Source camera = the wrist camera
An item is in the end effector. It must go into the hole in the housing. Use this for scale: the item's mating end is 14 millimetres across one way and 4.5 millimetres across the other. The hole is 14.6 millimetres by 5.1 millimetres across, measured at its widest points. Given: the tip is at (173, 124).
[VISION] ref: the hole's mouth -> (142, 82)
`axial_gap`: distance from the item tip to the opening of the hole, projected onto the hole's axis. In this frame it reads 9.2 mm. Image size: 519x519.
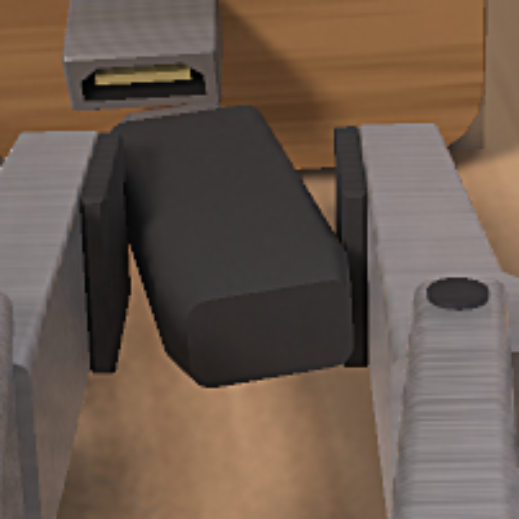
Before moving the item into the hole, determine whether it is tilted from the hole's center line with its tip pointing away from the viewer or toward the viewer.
away
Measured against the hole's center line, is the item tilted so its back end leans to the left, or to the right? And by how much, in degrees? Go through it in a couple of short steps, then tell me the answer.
Tip at (173, 124)
50 mm back along its center line: (270, 333)
If it were straight, that would be at (154, 496)
The difference has a component of 101.3 px to the right
At about 11.35 px/mm, that's 101.3 / 11.35 = 8.9 mm
Its back end leans asin(8.9 / 50) = 10° that way, so its tip points to the left
=> 10° right
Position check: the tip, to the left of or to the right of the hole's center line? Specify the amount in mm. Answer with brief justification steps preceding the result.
Tip at (173, 124), hole at (142, 82)
Gap along the axis ≈ 9.2 mm
Pushed straight in, it lands at (176, 72)
Its miss has a component of 33.1 px to the right
Scale that way ≈ 8.55 px/mm
Offset = 33.1 / 8.55 = 3.9 mm
=> 3.9 mm right
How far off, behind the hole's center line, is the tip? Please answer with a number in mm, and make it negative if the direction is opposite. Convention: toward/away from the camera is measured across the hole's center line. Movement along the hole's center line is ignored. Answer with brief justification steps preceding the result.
Tip at (173, 124), hole at (142, 82)
Gap along the axis ≈ 9.2 mm
Pushed straight in, it lands at (176, 72)
Its miss has a component of 12.3 px toward the viewer
Scale that way ≈ 6.45 px/mm
Offset = 12.3 / 6.45 = 1.9 mm
=> -1.9
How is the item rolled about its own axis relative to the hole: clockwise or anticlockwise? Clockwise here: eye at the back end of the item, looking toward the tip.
clockwise
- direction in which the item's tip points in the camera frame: [-0.23, -0.35, 0.91]
